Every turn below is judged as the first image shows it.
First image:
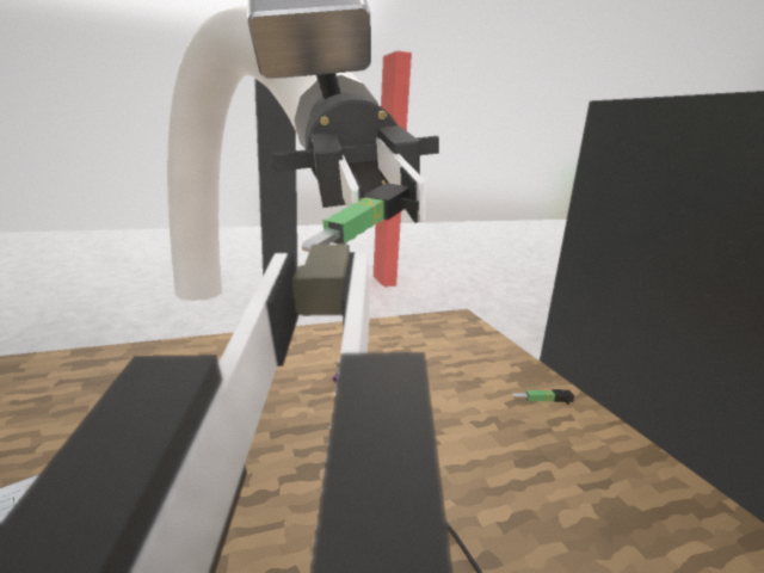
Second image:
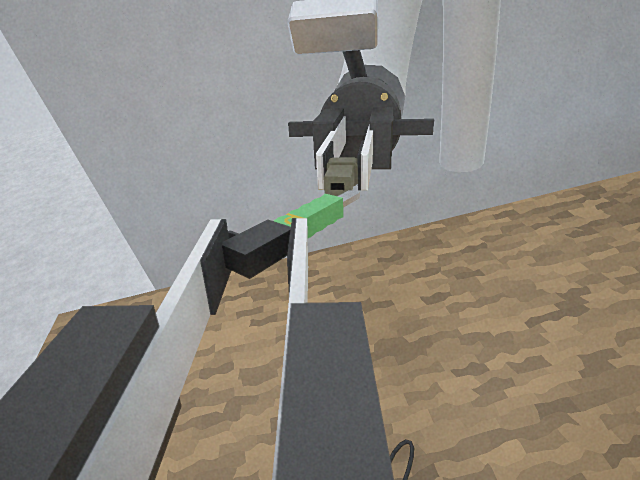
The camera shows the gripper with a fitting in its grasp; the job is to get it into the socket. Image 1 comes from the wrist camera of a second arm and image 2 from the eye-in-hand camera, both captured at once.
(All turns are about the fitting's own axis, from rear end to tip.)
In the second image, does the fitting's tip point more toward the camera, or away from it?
away

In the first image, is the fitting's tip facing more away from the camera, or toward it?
toward
